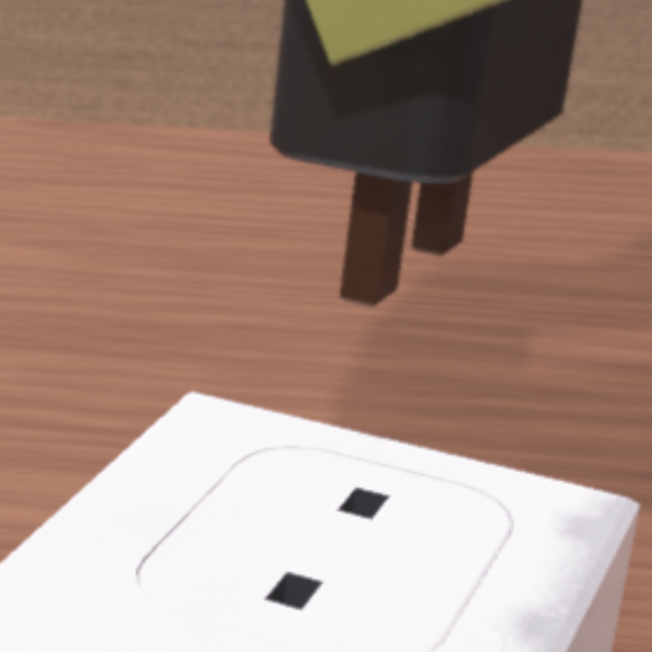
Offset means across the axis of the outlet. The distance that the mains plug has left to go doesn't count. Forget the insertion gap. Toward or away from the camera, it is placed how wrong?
Too far away from the camera

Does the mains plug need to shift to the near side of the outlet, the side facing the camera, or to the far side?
near

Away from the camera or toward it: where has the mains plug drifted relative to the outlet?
Away from it

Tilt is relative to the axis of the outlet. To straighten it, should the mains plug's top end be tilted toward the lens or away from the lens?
Toward the lens, 4.7 degrees.

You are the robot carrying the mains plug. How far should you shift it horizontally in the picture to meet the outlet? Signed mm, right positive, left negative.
-5 mm

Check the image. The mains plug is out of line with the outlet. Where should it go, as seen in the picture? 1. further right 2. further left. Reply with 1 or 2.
2

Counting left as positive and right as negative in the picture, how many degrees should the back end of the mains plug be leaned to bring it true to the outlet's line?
1.7°

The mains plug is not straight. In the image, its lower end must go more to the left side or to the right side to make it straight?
right
